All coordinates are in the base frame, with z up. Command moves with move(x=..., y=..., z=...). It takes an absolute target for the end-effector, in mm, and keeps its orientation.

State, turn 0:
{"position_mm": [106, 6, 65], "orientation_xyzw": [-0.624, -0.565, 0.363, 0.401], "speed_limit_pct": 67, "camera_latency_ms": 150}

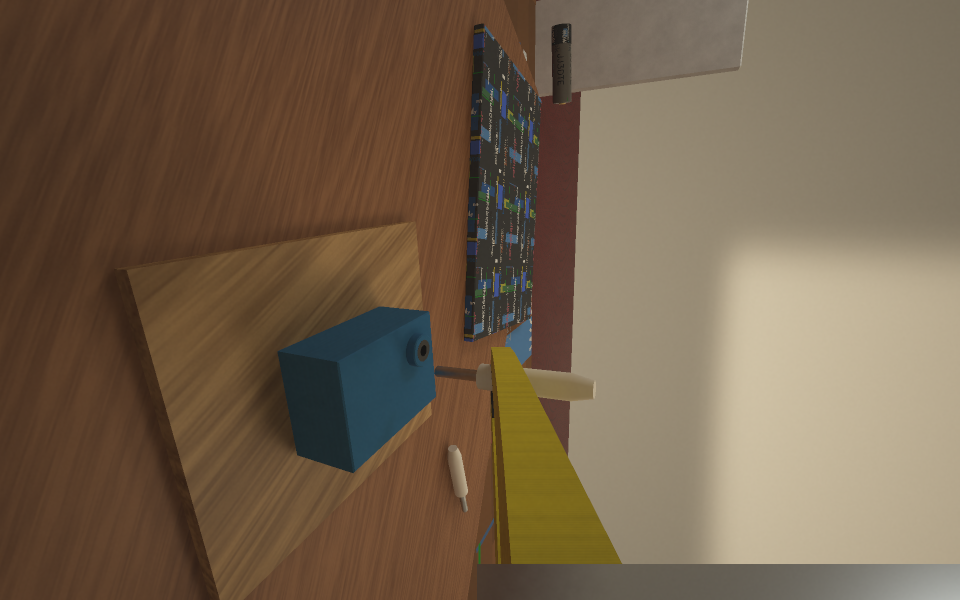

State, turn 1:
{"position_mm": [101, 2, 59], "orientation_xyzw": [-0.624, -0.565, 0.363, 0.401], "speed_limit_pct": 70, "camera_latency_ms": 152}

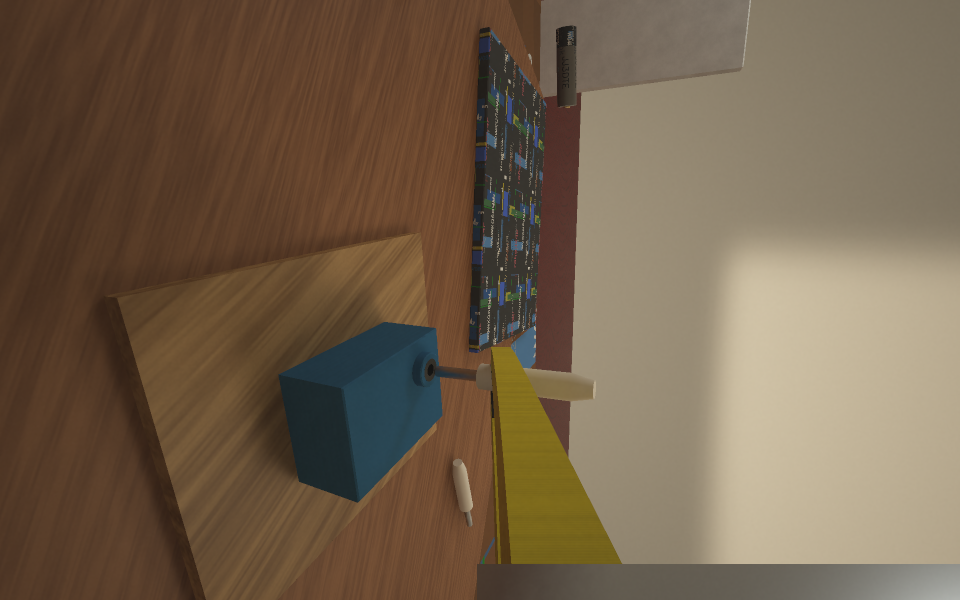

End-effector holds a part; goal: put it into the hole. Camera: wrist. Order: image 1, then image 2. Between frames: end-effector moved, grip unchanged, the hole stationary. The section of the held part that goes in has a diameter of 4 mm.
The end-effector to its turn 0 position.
move(x=106, y=6, z=65)
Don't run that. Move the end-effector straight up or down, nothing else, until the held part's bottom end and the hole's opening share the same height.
move(x=101, y=2, z=58)
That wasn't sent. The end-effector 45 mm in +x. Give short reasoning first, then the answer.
Now at [101, 2, 59]
Move by [45, 0, 0]
x: 101 + 45 = 146
y: 2 + 0 = 2
z: 59 + 0 = 59
Answer: move(x=146, y=2, z=59)
